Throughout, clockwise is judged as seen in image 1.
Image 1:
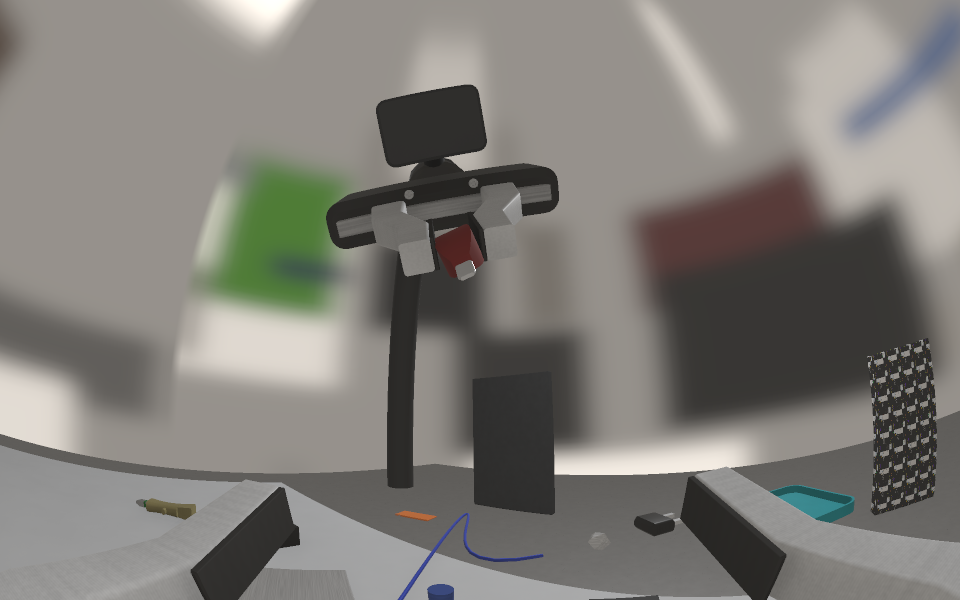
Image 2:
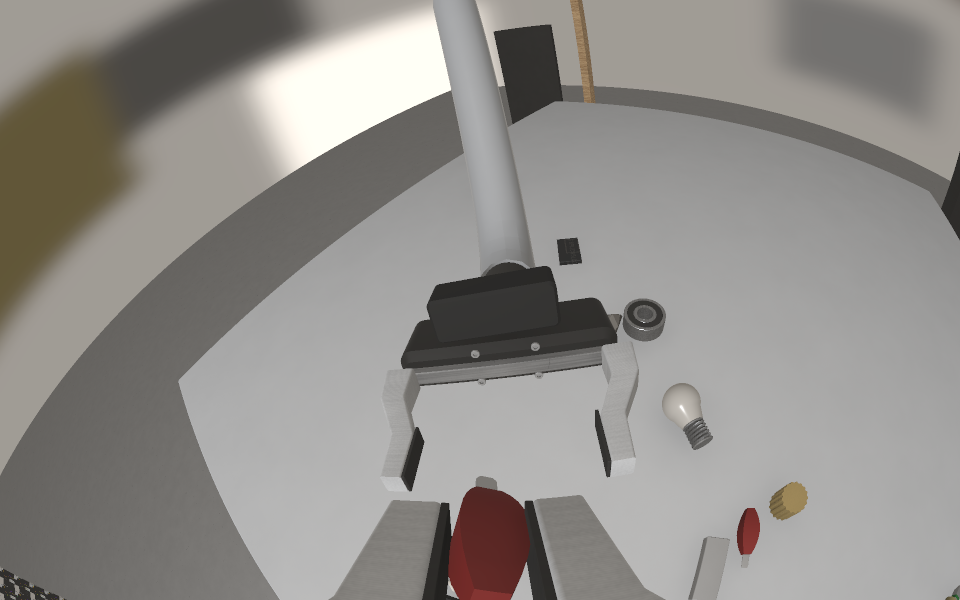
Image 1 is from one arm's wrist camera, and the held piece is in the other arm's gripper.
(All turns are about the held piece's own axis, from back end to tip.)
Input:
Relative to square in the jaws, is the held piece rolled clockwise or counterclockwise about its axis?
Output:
counterclockwise
